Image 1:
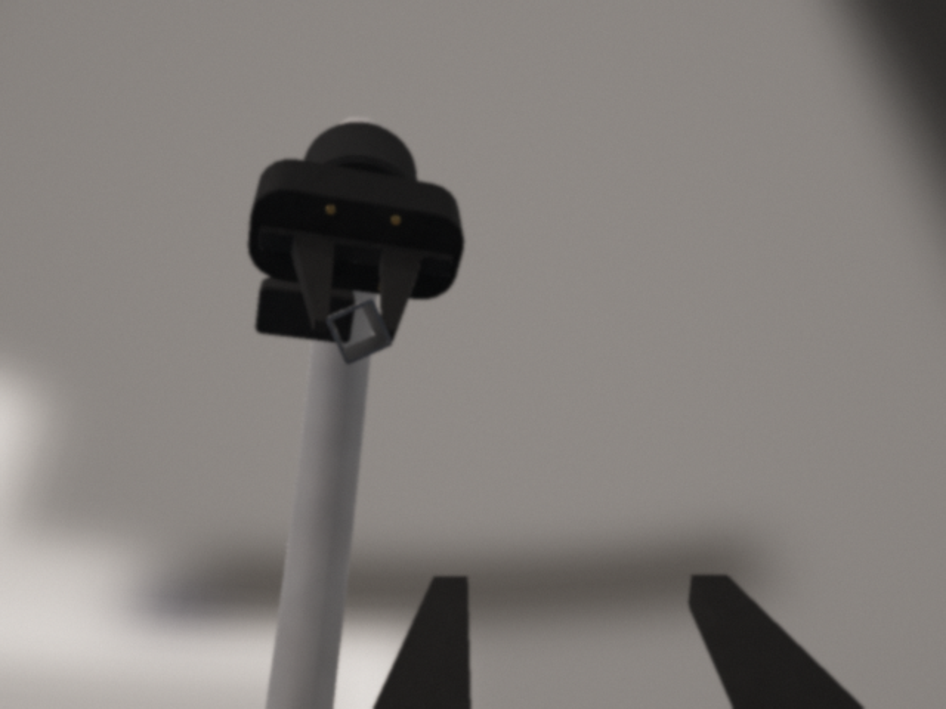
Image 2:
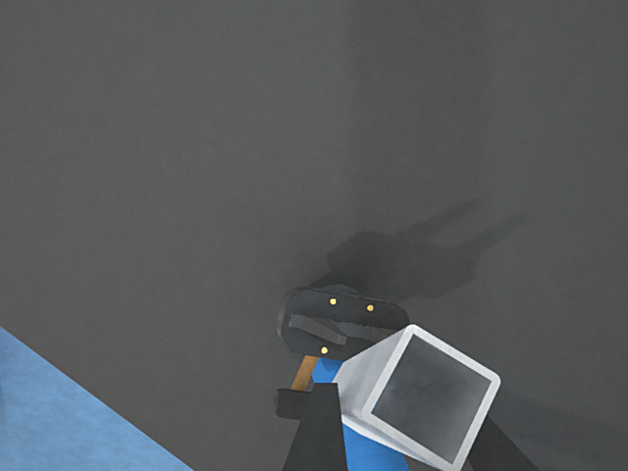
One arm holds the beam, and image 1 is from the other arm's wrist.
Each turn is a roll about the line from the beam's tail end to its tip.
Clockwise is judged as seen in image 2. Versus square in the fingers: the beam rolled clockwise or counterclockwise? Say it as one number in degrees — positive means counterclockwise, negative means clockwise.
-31.5

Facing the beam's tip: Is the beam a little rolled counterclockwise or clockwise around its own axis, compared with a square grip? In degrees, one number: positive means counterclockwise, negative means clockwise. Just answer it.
+31.5

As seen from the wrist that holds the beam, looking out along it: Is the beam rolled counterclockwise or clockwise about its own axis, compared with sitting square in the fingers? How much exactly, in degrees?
clockwise, 31.5°
